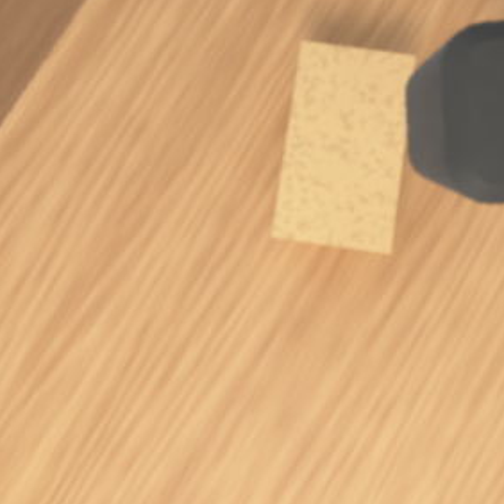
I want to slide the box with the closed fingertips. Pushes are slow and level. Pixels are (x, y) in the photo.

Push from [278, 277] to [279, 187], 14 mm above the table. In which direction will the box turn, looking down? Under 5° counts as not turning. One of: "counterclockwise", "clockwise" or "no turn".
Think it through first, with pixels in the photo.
In the photo, it goes mostly up.
The center of mass is at [345, 149].
The push's line passes left of the center of mass.
Pushing up, left of the center of mass, turns it clockwise.
Answer: clockwise
